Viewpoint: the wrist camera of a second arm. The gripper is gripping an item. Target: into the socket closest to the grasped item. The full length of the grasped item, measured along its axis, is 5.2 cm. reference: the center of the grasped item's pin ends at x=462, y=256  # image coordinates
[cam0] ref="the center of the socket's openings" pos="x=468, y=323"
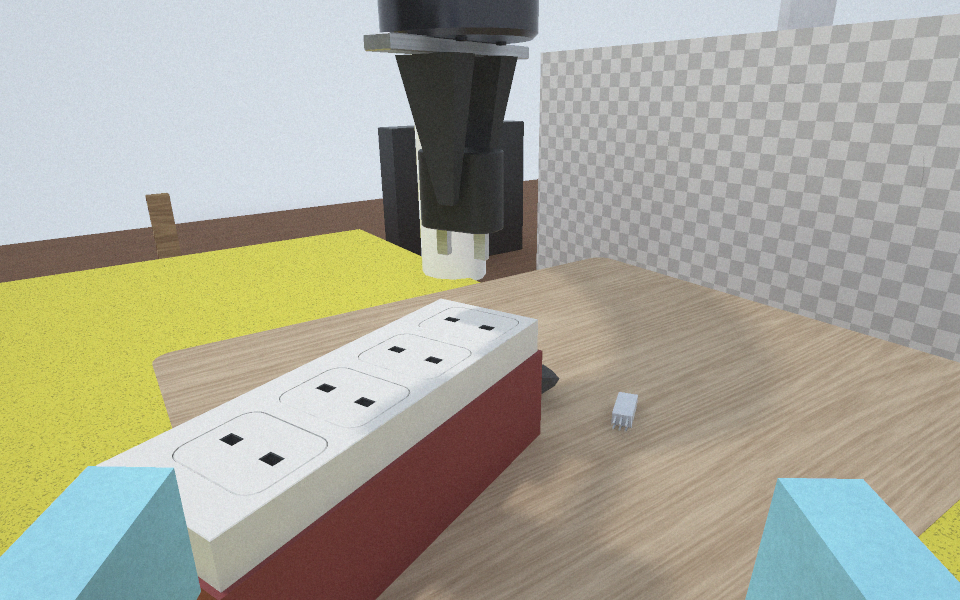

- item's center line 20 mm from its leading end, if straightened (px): x=461, y=217
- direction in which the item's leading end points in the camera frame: [0.02, 0.94, 0.35]
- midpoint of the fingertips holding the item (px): x=463, y=200
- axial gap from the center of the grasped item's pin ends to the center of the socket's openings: 37 mm
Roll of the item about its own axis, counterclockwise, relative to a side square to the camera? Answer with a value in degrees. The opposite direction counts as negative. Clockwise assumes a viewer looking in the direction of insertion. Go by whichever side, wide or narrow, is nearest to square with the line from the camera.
-33
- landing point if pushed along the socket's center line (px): x=464, y=324
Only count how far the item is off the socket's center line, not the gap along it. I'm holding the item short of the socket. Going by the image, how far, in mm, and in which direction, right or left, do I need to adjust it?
2 mm, right
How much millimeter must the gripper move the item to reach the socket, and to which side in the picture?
2 mm to the right
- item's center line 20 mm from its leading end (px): x=461, y=217
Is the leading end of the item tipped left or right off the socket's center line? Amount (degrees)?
0 deg
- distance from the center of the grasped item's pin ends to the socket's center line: 3 mm
